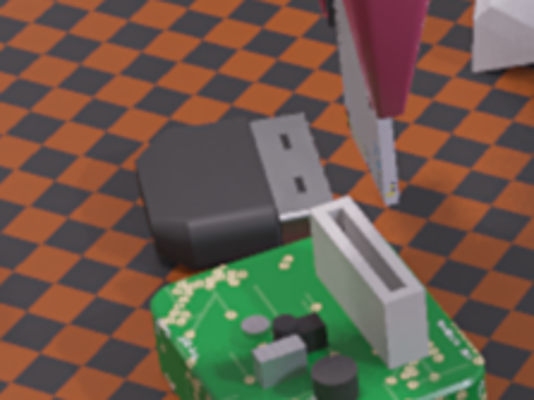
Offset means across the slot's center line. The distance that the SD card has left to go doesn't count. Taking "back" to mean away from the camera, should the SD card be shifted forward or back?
back

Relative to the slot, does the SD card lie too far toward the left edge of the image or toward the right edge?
It lies too far toward the right edge.

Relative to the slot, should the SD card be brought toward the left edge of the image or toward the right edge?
It should be brought toward the left edge.

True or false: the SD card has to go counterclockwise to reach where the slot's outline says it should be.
True.

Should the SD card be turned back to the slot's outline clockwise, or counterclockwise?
counterclockwise

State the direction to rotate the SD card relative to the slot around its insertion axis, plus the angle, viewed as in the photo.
counterclockwise, 10°

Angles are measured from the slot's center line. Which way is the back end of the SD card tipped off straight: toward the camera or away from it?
The back end is tipped away from the camera.

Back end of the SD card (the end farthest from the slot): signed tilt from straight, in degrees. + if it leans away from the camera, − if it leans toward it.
2°

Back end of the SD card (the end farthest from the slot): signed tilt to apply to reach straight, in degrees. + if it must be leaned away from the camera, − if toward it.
-2°
